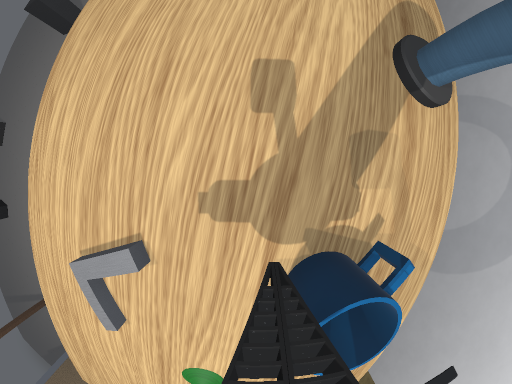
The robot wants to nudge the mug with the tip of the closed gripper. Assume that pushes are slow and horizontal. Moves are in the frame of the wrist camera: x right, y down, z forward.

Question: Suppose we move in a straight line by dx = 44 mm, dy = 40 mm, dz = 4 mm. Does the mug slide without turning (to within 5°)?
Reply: Yes.

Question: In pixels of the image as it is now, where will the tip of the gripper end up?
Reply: [337, 316]

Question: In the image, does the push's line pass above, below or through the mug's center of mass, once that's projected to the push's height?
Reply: Through it

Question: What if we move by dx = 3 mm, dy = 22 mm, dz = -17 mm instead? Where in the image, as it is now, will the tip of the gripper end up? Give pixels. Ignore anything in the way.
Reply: [280, 318]

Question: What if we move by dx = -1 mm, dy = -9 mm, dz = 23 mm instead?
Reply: [269, 241]

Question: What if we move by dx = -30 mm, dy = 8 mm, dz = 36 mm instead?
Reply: [226, 259]

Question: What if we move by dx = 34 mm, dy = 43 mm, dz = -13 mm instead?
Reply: [331, 337]
